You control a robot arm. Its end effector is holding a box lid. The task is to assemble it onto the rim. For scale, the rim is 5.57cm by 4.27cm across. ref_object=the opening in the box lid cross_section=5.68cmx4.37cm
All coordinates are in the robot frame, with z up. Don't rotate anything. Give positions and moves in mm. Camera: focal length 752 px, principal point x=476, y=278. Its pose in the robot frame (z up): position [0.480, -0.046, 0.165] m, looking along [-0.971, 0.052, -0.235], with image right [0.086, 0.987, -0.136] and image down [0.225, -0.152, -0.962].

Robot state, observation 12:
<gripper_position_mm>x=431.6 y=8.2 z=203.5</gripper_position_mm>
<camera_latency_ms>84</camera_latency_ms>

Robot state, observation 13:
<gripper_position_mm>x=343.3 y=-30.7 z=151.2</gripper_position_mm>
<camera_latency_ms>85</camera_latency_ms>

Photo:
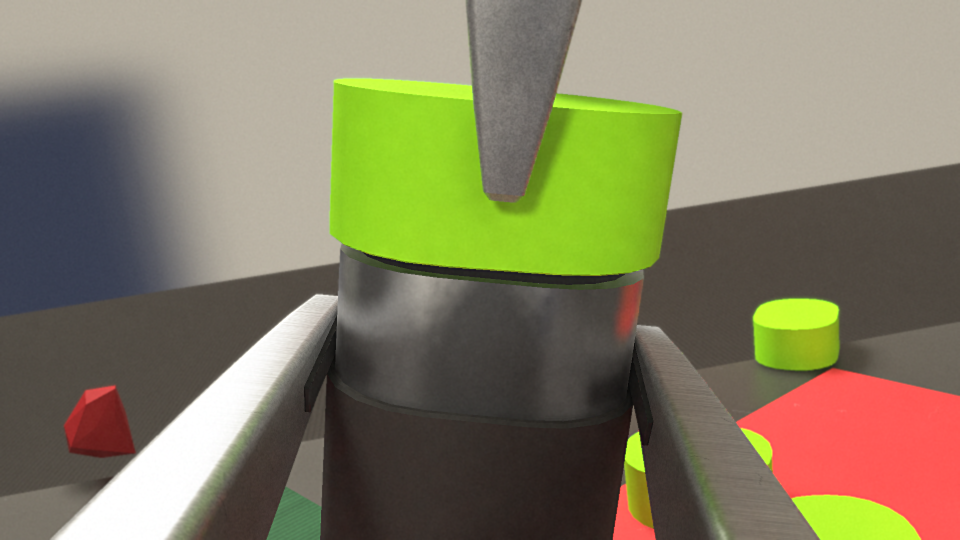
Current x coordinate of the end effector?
343.3

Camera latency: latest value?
85 ms

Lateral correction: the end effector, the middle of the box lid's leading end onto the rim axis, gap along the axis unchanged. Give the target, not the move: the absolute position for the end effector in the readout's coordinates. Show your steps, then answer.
Now at x=343.3 y=-30.7 z=151.2
Move by x=0.2 y=0.1 z=0.0
x: 343.3 + 0.2 = 343.5
y: -30.7 + 0.1 = -30.6
z: 151.2 + 0.0 = 151.2
Answer: x=343.5 y=-30.6 z=151.2

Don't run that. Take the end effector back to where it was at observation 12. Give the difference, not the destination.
x=88.3 y=38.9 z=52.3
